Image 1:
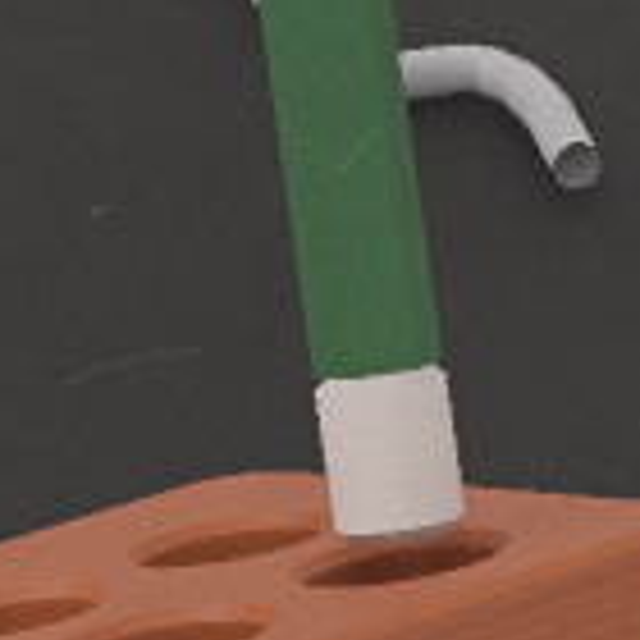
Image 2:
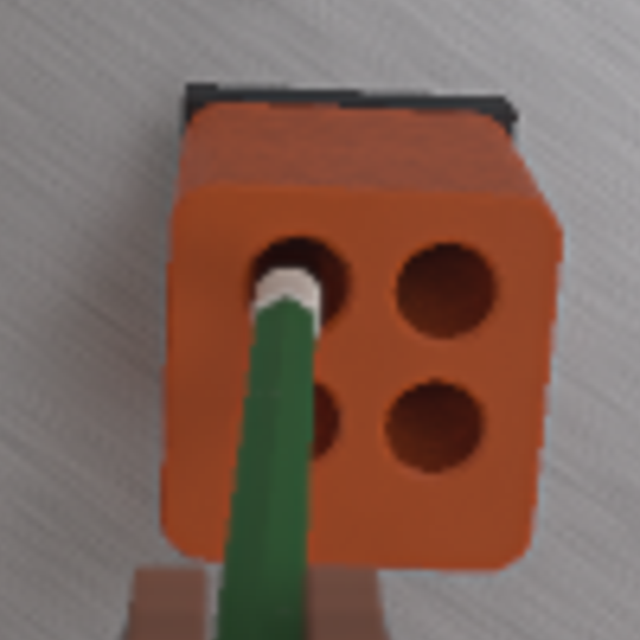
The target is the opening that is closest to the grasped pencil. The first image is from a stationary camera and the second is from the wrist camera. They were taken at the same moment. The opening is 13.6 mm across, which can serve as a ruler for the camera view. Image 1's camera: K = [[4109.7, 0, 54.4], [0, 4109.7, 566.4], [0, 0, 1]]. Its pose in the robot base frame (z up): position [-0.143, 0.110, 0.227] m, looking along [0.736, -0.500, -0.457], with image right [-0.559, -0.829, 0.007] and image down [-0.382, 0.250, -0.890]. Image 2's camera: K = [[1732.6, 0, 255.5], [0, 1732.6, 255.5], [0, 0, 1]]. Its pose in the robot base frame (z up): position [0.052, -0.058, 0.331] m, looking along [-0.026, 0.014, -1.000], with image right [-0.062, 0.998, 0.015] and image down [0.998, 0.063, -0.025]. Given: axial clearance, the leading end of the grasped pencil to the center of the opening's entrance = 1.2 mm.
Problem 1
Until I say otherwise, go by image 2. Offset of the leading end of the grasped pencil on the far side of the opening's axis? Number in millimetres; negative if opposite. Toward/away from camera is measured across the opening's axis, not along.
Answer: 0.8

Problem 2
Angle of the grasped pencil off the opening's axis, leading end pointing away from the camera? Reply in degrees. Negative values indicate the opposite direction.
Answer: -0.9

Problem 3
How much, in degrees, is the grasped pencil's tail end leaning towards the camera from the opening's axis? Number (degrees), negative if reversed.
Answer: -0.9

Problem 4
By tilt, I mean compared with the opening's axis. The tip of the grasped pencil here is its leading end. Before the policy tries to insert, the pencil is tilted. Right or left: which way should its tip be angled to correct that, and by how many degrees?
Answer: Left, 2.7 degrees

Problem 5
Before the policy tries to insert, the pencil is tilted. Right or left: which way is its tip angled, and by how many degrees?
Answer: Right, 2.7 degrees
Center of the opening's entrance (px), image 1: (399, 557)
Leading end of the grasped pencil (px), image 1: (402, 534)
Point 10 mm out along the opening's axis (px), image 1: (374, 414)
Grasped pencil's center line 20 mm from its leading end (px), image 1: (360, 244)
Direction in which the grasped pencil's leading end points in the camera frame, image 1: [0.15, 0.98, 0.16]
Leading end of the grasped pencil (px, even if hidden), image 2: (288, 296)
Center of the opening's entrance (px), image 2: (298, 287)
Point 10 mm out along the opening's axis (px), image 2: (299, 312)
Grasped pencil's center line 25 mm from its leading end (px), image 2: (282, 367)
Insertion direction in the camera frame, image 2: [0.00, -0.30, 0.95]
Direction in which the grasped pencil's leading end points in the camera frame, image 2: [0.05, -0.32, 0.95]
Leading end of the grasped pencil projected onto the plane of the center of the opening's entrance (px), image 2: (288, 293)
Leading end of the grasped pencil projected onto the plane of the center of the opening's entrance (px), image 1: (405, 551)

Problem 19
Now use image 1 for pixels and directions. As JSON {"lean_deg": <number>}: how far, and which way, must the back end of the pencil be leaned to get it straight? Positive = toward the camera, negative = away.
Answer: {"lean_deg": 2.5}

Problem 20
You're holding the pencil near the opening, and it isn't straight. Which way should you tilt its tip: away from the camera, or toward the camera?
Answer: away
